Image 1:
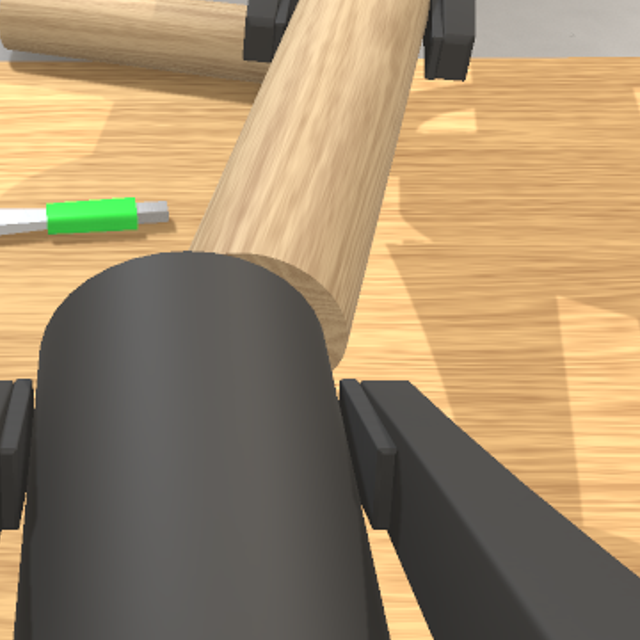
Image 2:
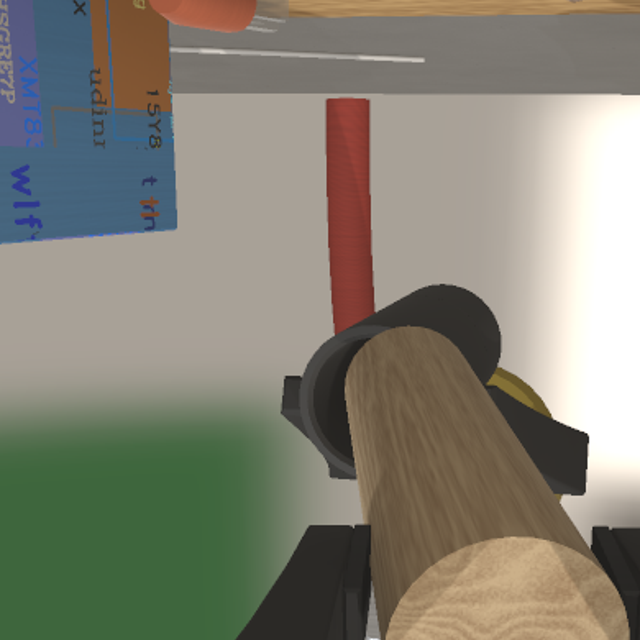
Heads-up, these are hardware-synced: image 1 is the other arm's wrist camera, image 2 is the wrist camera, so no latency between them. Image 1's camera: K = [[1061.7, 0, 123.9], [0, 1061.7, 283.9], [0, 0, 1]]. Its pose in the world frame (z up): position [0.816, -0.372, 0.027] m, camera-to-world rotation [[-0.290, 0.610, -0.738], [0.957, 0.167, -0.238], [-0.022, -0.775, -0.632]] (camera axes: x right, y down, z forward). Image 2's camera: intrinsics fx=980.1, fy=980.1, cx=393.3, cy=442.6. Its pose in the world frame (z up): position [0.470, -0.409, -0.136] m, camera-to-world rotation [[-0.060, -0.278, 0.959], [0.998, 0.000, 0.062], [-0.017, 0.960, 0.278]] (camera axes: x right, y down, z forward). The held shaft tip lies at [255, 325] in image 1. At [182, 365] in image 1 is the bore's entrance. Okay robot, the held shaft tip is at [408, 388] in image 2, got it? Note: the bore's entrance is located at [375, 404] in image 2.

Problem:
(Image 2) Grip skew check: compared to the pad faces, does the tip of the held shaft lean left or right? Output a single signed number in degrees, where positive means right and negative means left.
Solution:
-7

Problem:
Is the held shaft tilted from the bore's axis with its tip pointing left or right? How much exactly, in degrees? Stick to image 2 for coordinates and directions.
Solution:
left, 18°

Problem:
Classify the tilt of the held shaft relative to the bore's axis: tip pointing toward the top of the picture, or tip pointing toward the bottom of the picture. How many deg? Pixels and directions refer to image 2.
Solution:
up, 3°

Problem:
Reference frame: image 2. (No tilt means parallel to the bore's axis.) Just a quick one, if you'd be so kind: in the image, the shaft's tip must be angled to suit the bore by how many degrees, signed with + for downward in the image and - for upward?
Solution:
+3°

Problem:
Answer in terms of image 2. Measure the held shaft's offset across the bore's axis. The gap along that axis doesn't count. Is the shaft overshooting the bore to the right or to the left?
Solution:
right

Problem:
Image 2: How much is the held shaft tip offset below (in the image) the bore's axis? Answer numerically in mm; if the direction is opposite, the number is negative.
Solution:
-8.7

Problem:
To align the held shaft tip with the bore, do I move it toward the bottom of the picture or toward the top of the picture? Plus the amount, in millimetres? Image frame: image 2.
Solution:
down, 8.7 mm

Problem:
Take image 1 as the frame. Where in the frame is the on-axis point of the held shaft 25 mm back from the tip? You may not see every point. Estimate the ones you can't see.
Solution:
[287, 230]

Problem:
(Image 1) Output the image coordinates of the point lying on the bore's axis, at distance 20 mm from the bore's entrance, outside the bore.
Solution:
[176, 276]

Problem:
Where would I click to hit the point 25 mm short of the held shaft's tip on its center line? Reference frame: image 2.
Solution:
[420, 421]

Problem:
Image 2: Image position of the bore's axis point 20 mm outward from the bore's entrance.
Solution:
[353, 424]

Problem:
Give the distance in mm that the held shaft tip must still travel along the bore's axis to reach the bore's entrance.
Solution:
18.4 mm

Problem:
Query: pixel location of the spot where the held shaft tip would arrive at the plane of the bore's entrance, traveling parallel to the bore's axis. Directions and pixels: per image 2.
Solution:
[424, 373]

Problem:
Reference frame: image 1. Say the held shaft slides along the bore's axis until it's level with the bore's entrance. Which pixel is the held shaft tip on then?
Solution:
[267, 408]

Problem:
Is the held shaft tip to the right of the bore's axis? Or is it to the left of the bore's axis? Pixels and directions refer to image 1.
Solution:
right

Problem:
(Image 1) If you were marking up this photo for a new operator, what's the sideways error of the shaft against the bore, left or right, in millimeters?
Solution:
Right, 11.5 mm
